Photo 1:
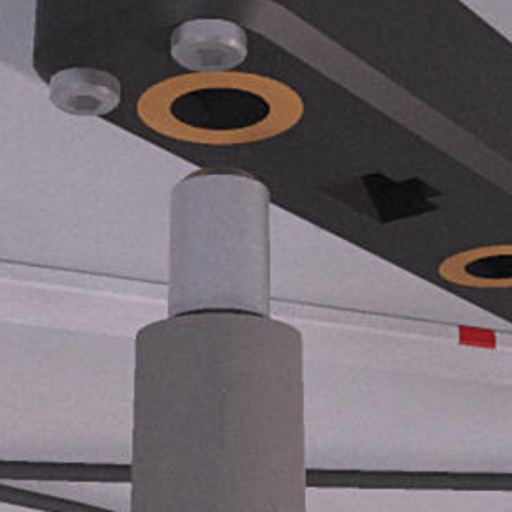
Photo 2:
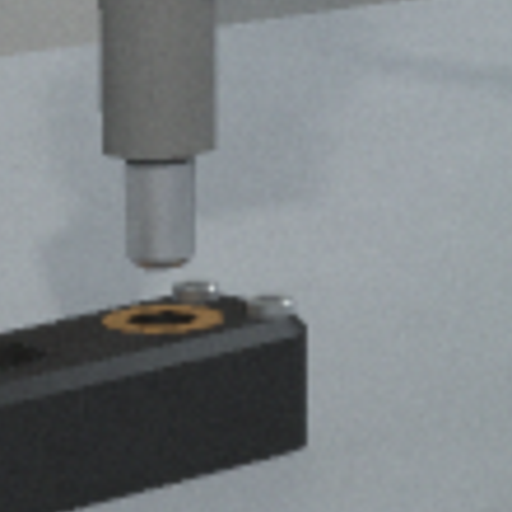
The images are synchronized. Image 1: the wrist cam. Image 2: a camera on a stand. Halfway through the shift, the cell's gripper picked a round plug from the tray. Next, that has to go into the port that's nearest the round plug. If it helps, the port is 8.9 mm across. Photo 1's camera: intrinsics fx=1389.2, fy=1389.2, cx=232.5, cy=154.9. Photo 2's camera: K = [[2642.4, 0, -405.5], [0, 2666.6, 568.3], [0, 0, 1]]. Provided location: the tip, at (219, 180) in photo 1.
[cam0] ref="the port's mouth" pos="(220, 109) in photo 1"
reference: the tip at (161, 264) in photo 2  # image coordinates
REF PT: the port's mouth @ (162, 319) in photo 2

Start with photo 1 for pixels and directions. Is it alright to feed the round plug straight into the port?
Yes. It's lined up and straight, so guide it straight in.
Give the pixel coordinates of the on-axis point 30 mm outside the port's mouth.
(218, 451)
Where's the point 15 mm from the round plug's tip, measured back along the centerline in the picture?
(219, 350)
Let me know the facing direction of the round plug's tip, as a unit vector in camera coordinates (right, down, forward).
[0.00, -0.91, 0.41]
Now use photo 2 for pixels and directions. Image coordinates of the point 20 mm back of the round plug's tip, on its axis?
(158, 99)
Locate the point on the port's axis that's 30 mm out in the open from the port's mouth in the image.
(157, 72)
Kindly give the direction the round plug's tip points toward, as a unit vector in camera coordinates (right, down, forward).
[0.08, 0.95, 0.30]
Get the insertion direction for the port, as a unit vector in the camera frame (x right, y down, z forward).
[0.08, 0.95, 0.30]
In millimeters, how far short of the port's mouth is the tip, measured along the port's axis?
6.8 mm
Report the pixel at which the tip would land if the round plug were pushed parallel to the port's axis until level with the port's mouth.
(162, 319)
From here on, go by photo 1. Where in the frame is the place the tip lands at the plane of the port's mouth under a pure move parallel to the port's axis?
(220, 109)
